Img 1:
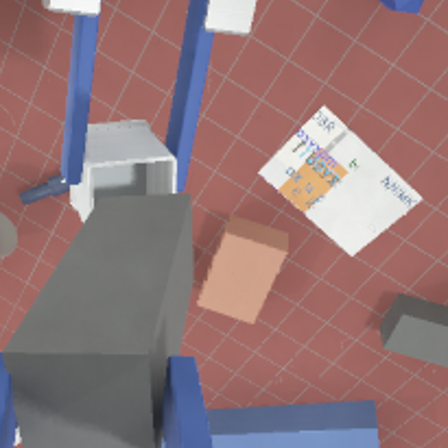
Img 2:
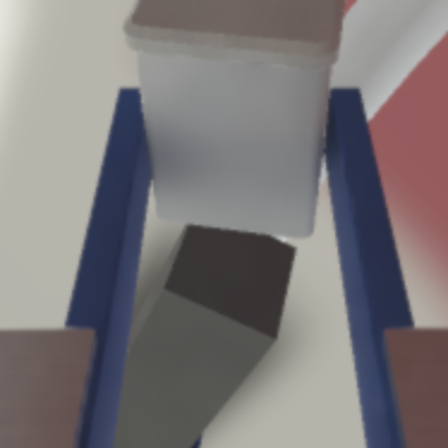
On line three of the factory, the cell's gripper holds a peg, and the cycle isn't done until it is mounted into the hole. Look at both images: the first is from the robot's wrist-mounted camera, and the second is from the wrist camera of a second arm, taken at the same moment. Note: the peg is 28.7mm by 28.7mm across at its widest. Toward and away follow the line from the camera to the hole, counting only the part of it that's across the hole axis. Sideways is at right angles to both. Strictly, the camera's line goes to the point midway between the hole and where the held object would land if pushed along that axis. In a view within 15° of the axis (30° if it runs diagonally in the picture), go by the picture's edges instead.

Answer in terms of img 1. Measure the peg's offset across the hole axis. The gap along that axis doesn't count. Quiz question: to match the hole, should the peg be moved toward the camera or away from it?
Away from it
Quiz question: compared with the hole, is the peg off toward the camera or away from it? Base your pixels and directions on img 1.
Toward it
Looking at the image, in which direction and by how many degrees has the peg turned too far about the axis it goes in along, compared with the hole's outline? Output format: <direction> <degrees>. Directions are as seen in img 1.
counterclockwise 4
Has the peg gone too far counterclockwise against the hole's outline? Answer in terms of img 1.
Yes
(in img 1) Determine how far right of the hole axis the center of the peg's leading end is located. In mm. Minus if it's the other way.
-2.0
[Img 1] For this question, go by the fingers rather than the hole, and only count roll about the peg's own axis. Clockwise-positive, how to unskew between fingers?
+7°
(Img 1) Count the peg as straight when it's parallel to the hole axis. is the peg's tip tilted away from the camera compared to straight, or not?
yes
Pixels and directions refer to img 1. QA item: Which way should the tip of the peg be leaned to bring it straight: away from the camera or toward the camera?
The tip should be leaned 13° toward the camera.
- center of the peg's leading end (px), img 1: [147, 238]
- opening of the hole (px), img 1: [133, 203]
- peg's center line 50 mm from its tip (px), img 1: [121, 309]
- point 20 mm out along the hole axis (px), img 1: [146, 224]
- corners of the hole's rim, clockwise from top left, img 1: [92, 168], [173, 159], [171, 236], [95, 245]
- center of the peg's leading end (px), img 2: [234, 266]
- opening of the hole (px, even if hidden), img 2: [245, 173]
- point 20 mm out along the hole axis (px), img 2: [245, 232]
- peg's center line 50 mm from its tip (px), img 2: [172, 363]
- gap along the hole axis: 32.7 mm
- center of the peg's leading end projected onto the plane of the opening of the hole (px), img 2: [232, 173]
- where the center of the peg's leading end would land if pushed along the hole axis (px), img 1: [126, 203]
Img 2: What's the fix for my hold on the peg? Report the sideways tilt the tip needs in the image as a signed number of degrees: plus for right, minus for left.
-22°
